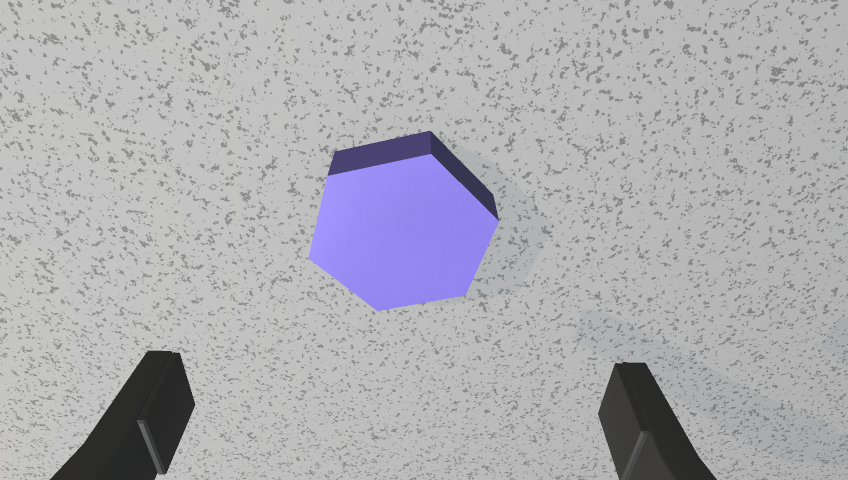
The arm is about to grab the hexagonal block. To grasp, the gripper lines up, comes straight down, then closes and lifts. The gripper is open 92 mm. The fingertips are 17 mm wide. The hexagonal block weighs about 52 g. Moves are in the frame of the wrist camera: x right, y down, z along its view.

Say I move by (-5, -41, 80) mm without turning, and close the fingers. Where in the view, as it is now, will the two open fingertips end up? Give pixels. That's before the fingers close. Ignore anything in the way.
(268, 211) and (518, 219)

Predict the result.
It's held firmly, and lifts cleanly.

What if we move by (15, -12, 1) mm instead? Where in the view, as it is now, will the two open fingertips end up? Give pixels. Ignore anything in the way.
(256, 322) and (669, 333)

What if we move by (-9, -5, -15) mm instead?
(106, 372) and (583, 384)
